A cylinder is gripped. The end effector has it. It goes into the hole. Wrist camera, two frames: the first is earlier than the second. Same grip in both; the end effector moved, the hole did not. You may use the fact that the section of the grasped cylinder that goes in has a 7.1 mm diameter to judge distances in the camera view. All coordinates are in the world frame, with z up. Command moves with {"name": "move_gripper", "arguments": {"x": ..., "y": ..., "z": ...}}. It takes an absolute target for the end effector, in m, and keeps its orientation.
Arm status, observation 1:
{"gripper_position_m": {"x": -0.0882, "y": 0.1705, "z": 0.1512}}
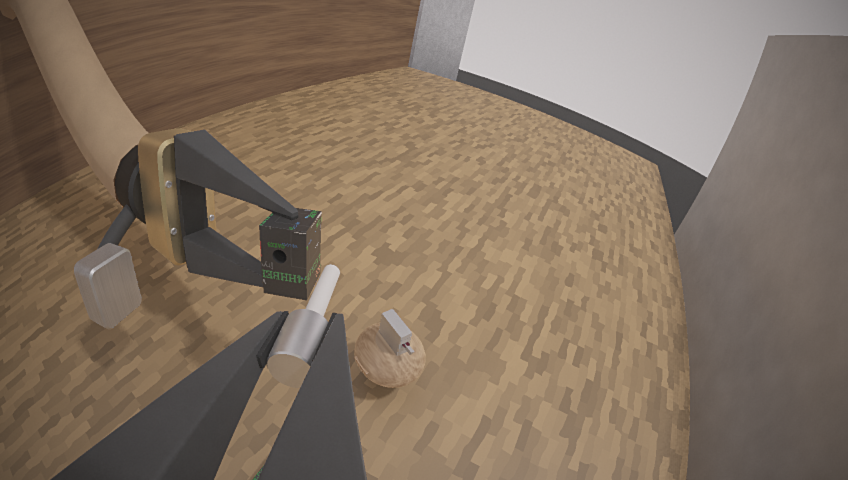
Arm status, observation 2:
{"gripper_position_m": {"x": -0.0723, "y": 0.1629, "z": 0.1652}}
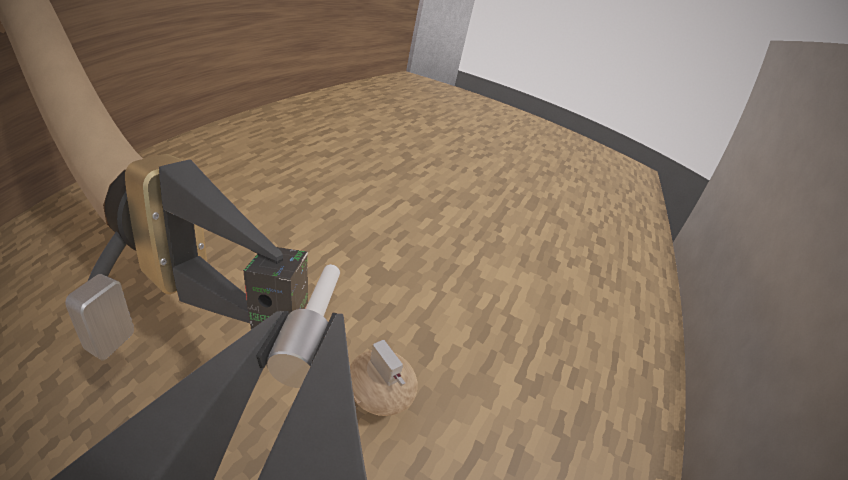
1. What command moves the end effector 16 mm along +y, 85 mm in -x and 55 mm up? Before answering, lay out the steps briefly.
Now at {"x": -0.0723, "y": 0.1629, "z": 0.1652}
Move by {"x": -0.0850, "y": 0.0160, "z": 0.0550}
x: -0.0723 - 0.0850 = -0.1573
y: 0.1629 + 0.0160 = 0.1789
z: 0.1652 + 0.0550 = 0.2202
Final answer: {"name": "move_gripper", "arguments": {"x": -0.1573, "y": 0.1789, "z": 0.2202}}
